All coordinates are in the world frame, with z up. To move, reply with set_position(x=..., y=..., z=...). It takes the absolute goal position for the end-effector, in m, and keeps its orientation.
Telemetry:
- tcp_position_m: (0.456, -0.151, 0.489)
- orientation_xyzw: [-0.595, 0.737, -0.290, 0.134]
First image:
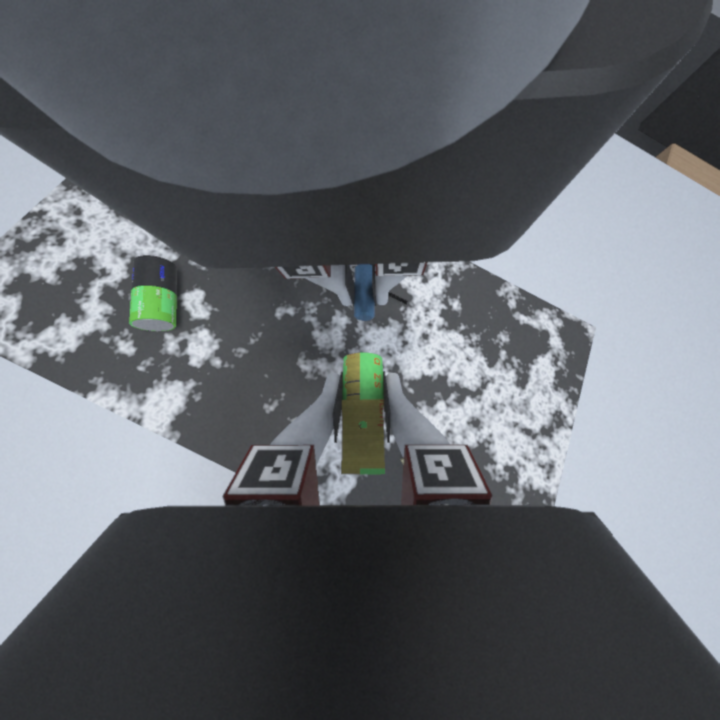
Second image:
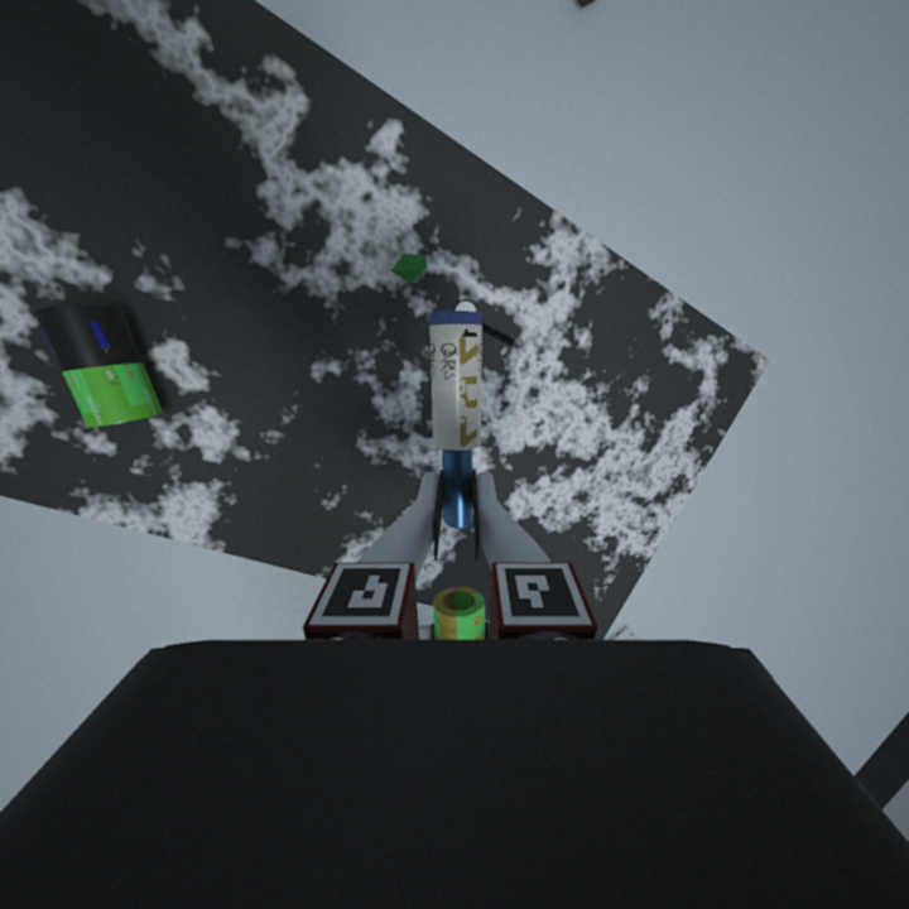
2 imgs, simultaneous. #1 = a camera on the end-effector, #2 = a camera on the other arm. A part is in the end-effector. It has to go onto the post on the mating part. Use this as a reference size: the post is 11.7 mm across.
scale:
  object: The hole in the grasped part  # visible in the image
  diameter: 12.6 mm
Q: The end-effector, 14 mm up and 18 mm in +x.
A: set_position(x=0.474, y=-0.151, z=0.503)
